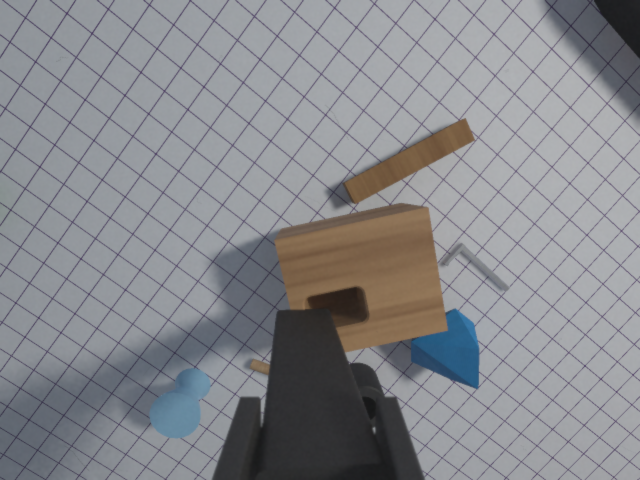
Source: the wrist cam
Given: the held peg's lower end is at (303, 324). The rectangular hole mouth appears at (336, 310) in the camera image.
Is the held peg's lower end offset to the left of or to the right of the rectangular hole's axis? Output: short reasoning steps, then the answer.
Tip at (303, 324), rectangular hole at (336, 310)
Gap along the axis ≈ 2.2 mm
Pushed straight in, it lands at (303, 322)
Its miss has a component of 33.9 px to the left
Scale that way ≈ 2.3 px/mm
Offset = 33.9 / 2.3 = 14.7 mm
=> left

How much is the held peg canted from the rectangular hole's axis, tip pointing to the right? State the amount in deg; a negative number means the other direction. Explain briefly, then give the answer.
Tip at (303, 324)
50 mm back along its center line: (309, 381)
If it were straight, that would be at (303, 388)
The difference has a component of 7.5 px to the right
At about 3.42 px/mm, that's 7.5 / 3.42 = 2.2 mm
Its rear end leans asin(2.2 / 50) = 3° that way, so its tip points to the left
=> -3

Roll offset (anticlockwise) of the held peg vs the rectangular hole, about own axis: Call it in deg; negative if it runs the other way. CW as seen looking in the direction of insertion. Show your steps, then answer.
Across its tip, its midline runs from (276, 325) to (330, 323)
Matched to the rectangular hole, that would run from (277, 330) to (329, 318)
So it's rolled about 12° clockwise
=> -12

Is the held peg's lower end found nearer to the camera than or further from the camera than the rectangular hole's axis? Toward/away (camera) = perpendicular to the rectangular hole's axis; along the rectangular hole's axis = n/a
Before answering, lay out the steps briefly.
Tip at (303, 324), rectangular hole at (336, 310)
Gap along the axis ≈ 2.2 mm
Pushed straight in, it lands at (303, 322)
Its miss has a component of 8.6 px further from the camera
Scale that way ≈ 2.19 px/mm
Offset = 8.6 / 2.19 = 3.9 mm
=> further

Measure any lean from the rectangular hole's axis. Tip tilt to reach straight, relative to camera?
2° toward the camera.

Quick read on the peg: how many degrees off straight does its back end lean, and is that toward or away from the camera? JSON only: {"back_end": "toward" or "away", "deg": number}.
{"back_end": "toward", "deg": 2}
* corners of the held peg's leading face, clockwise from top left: (276, 309), (330, 308), (330, 339), (276, 340)
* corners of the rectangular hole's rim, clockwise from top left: (302, 298), (361, 286), (368, 321), (310, 334)
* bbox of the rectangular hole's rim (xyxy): [302, 286, 368, 334]
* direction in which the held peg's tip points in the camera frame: [-0.08, -0.12, 0.99]
